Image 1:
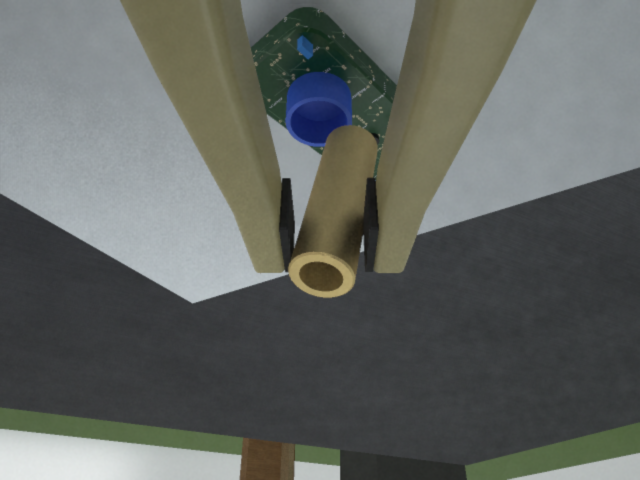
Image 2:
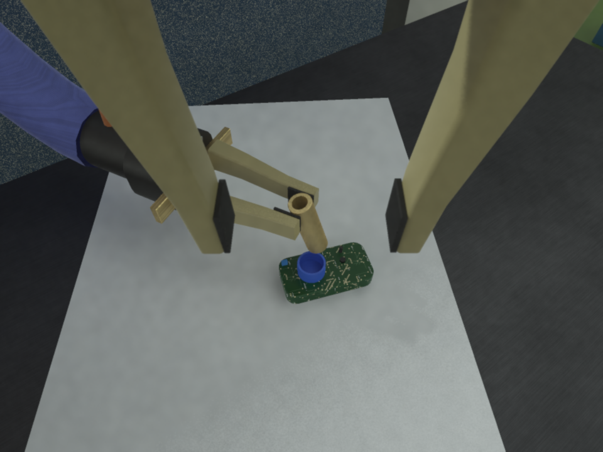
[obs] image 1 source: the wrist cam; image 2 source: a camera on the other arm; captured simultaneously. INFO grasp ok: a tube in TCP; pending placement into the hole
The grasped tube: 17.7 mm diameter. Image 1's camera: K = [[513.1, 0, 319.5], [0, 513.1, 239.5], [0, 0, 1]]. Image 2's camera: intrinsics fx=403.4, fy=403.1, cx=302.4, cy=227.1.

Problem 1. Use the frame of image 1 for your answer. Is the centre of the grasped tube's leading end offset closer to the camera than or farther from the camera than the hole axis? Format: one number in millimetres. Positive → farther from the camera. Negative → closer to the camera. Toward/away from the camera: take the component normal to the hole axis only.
-0.2

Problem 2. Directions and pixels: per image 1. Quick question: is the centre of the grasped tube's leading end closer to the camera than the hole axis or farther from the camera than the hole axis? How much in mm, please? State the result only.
closer, 0.2 mm

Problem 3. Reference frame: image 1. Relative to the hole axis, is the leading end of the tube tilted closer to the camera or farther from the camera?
farther

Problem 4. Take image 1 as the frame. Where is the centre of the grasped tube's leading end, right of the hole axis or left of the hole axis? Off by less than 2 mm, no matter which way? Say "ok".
right

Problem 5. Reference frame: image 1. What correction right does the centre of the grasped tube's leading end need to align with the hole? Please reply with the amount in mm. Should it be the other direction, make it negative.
-11.1

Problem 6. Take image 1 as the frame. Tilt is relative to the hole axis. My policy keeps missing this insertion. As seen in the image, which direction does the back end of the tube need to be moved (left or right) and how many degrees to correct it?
Right, 10 degrees

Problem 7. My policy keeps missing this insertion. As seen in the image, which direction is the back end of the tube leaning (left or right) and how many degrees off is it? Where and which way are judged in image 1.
Left, 10 degrees
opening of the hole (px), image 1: [318, 123]
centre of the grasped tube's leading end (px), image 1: [351, 147]
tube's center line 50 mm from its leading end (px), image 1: [326, 253]
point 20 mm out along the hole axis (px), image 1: [318, 165]
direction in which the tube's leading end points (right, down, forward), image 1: [0.18, -0.70, 0.69]
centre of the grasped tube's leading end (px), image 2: [317, 243]
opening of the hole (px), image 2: [311, 262]
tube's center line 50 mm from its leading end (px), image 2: [302, 209]
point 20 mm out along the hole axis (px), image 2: [312, 249]
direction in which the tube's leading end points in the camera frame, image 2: [0.24, 0.53, 0.82]
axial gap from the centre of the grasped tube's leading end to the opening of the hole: 12.5 mm
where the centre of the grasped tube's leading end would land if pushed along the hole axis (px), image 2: [316, 252]
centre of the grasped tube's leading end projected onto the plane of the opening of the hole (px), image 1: [350, 121]

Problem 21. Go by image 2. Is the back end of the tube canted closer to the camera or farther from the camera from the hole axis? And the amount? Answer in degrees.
closer, 5 degrees

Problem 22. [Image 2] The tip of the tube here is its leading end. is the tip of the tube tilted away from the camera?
yes

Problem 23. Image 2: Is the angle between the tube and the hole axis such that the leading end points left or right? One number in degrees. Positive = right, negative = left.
+14
